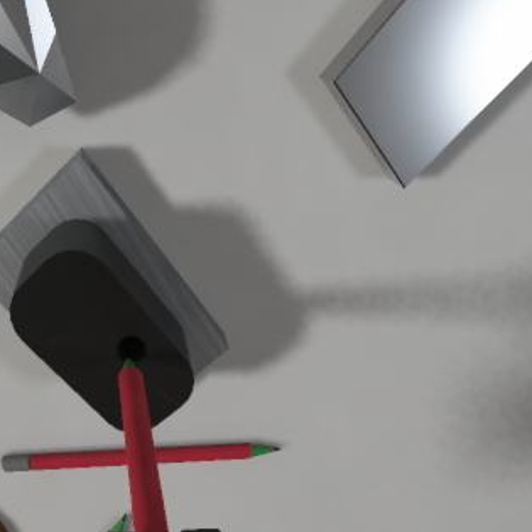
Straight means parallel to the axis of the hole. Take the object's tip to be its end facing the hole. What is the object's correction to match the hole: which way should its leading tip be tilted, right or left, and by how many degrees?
Right, 2 degrees
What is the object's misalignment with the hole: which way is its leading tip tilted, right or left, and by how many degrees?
Left, 2 degrees
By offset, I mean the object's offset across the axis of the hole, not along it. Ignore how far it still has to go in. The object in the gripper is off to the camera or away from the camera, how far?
Away from the camera, 2.3 mm.
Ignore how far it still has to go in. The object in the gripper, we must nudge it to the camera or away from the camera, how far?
To the camera, 2.3 mm.
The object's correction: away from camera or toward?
Toward the camera.
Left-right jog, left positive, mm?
-1.6 mm
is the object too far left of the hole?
yes
